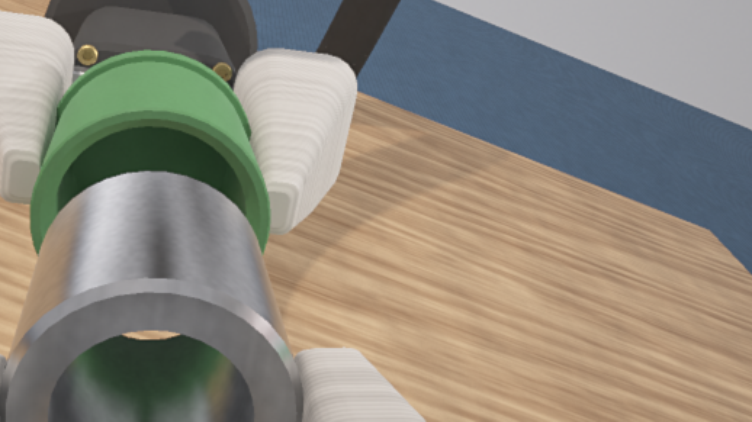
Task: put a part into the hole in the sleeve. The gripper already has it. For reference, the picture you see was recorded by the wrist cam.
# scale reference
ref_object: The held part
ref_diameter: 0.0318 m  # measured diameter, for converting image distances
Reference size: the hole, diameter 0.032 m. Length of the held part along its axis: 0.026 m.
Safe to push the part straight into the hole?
Yes. It's lined up and straight, so push it straight in.
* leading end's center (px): (150, 275)
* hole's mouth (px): (150, 222)
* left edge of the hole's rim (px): (52, 223)
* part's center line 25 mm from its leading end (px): (151, 411)
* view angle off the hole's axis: 28.5°
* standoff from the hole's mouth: 15 mm
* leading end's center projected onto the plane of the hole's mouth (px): (150, 222)
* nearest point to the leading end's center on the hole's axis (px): (150, 275)
